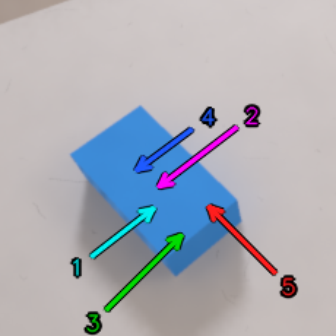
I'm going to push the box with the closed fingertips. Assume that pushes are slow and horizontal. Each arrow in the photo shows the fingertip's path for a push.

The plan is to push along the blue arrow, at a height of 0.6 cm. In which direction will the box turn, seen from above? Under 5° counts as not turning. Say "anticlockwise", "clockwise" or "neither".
anticlockwise
